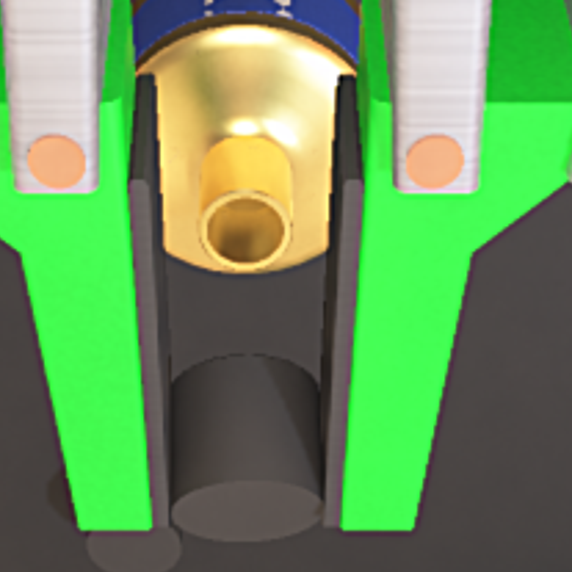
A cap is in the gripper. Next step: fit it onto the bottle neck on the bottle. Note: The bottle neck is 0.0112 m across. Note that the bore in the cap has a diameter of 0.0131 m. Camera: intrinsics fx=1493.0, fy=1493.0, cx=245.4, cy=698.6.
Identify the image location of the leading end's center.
(243, 390)

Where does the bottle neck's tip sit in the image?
(245, 231)

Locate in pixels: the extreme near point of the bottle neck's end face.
(245, 190)

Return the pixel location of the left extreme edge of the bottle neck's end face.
(198, 231)

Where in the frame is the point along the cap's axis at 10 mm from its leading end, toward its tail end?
(246, 477)

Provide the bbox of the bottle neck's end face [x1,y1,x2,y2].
[198, 190, 292, 271]

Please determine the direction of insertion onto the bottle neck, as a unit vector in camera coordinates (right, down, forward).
[0.00, -0.80, 0.60]

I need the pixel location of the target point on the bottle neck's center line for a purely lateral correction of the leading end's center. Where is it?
(245, 400)

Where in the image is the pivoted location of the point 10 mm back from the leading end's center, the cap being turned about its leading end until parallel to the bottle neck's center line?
(243, 457)

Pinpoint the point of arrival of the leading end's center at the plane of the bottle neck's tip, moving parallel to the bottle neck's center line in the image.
(243, 221)

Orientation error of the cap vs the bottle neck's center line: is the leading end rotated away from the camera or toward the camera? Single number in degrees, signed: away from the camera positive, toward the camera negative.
-21

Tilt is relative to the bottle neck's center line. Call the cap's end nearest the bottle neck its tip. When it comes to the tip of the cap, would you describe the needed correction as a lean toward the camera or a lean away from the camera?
Away

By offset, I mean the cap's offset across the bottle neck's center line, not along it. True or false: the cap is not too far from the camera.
True

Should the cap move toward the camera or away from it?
away

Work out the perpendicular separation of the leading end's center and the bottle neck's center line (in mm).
1.4
